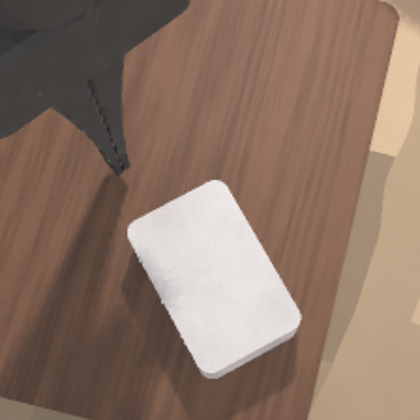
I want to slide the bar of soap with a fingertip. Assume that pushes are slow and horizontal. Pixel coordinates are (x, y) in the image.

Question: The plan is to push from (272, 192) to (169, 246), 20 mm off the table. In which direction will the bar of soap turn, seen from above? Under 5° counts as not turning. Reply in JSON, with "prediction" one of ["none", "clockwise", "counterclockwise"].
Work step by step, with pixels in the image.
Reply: In the image, it goes mostly left.
The center of mass is at (213, 280).
The push's line passes above the center of mass.
Pushing left, above the center of mass, turns it counterclockwise.
Answer: {"prediction": "counterclockwise"}
